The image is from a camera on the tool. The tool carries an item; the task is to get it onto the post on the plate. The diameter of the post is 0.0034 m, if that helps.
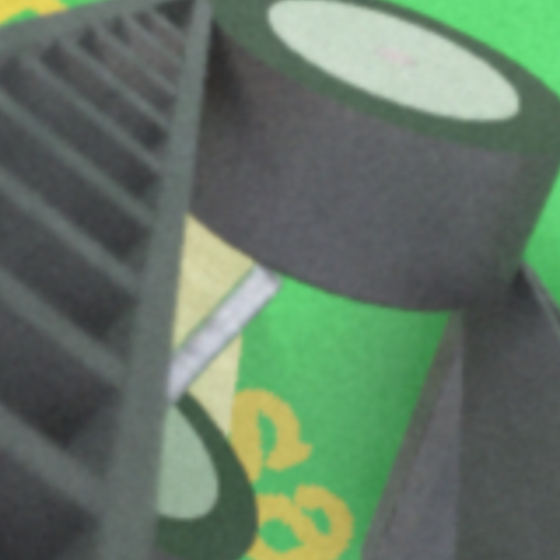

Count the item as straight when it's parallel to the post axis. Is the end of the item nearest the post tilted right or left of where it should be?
right

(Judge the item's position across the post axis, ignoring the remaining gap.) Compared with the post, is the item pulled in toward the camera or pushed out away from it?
Pulled in

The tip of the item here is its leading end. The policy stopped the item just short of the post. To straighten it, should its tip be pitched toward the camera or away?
Its tip should be pitched toward the camera.

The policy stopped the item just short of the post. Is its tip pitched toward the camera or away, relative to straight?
Its tip is pitched away from the camera.

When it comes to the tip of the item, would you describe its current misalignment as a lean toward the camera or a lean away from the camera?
Away
